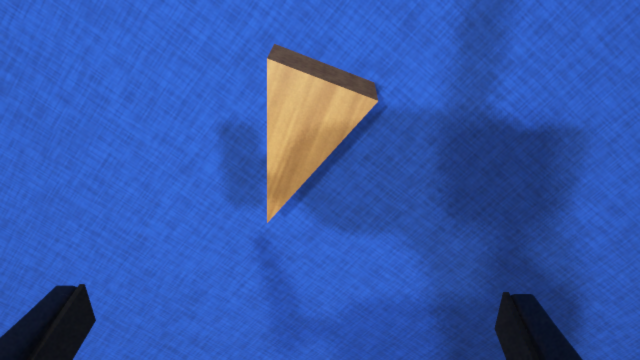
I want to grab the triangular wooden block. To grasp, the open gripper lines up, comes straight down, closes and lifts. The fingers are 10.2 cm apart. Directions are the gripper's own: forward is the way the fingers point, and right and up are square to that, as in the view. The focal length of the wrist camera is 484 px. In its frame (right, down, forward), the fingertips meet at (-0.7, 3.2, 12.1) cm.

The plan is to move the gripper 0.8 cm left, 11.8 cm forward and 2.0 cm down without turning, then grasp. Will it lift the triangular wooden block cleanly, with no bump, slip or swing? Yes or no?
Yes

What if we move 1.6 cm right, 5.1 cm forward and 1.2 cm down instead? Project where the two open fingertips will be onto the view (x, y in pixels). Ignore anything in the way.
(207, 229) and (497, 234)

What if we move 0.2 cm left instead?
(84, 302) and (490, 309)

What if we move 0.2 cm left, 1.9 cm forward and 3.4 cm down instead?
(137, 340) and (456, 347)

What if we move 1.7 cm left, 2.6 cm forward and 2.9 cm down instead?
(97, 311) and (407, 318)
